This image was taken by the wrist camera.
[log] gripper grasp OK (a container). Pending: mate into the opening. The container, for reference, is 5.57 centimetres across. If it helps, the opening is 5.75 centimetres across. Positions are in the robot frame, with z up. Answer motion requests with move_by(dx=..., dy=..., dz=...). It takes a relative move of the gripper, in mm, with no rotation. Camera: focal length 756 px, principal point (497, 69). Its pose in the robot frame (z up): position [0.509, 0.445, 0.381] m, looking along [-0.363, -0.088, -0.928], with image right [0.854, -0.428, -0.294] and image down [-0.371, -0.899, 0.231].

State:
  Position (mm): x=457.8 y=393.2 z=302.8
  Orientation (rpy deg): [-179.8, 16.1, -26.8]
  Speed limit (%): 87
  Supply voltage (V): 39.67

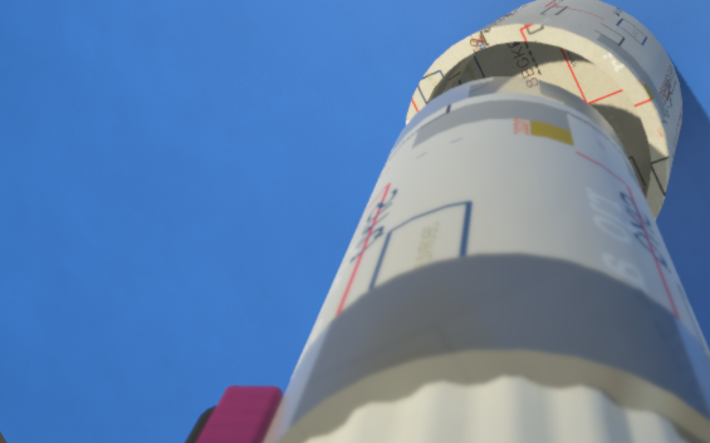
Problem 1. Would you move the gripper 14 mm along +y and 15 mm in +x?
move_by(dx=15.0, dy=14.0, dz=0.0)
